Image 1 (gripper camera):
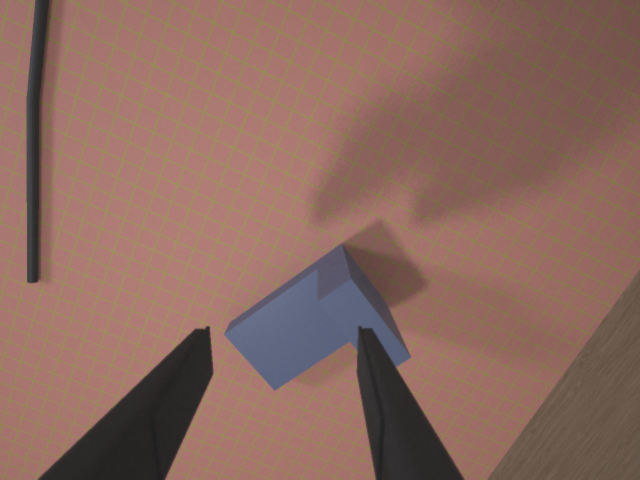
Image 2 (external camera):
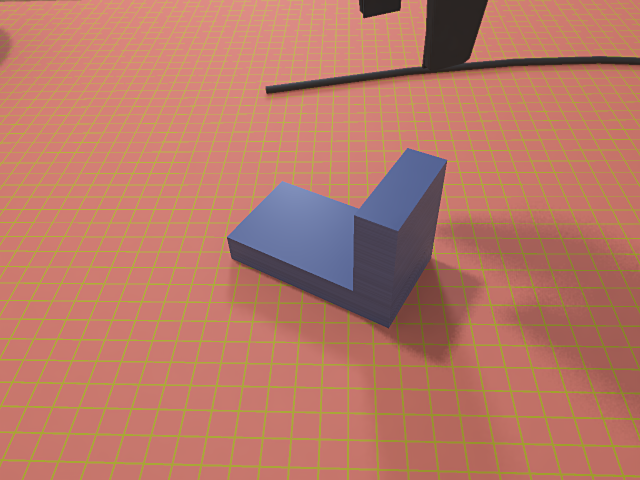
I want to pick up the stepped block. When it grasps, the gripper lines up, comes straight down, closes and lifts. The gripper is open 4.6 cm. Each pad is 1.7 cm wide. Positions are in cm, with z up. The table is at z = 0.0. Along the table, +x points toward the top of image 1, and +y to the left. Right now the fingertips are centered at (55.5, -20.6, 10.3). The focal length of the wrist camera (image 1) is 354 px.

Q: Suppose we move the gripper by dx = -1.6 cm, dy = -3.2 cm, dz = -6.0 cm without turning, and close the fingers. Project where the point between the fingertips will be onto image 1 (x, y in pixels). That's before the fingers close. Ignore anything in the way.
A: (360, 311)

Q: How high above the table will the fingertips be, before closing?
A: 4.3 cm

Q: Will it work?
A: Yes.

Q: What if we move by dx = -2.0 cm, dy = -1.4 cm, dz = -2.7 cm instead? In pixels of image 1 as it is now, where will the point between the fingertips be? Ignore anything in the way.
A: (327, 358)

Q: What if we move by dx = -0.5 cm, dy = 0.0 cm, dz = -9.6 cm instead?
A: (299, 266)

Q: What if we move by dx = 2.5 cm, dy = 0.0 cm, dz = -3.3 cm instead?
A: (290, 247)

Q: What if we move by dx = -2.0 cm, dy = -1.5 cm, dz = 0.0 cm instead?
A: (330, 404)

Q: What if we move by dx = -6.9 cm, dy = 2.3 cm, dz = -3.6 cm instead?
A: (245, 439)

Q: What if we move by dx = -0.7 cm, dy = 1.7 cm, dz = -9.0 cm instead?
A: (269, 274)

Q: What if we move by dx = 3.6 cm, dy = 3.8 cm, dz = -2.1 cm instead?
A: (178, 223)

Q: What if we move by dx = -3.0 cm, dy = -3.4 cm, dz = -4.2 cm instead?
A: (369, 357)
